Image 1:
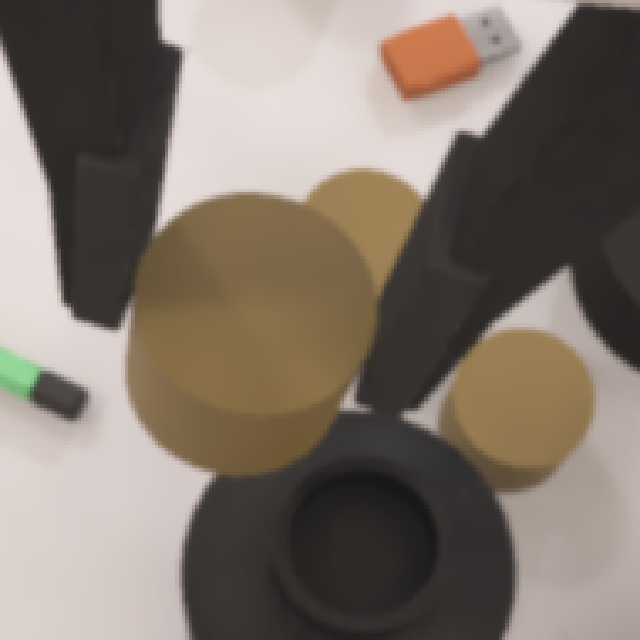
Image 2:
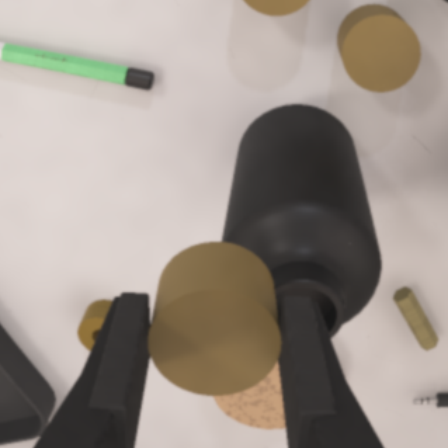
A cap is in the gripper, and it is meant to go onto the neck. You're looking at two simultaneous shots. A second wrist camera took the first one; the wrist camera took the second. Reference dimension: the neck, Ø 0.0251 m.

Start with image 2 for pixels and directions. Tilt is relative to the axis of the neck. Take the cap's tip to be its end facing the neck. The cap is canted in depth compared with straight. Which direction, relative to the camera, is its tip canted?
Away from the camera
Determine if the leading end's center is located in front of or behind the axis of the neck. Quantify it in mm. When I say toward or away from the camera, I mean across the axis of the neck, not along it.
In front, 15.2 mm
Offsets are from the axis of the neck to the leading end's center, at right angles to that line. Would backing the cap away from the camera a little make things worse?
No
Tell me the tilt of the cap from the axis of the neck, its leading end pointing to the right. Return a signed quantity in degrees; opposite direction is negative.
-5
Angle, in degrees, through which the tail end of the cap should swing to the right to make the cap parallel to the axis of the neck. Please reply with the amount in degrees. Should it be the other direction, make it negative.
-5
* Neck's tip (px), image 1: (363, 542)
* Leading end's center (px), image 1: (234, 371)
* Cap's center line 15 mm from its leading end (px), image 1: (248, 326)
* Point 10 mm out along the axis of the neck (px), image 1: (370, 527)
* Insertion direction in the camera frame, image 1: [0.05, 0.42, 0.91]
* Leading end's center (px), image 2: (215, 293)
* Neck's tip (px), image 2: (300, 316)
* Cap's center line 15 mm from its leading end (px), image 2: (215, 326)
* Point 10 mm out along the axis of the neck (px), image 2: (300, 340)
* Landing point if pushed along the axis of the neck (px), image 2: (220, 266)
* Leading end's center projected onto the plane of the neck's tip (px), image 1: (233, 397)
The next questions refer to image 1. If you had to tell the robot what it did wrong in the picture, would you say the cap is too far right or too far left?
I'd say it's too far left.
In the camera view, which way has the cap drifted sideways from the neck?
To the left
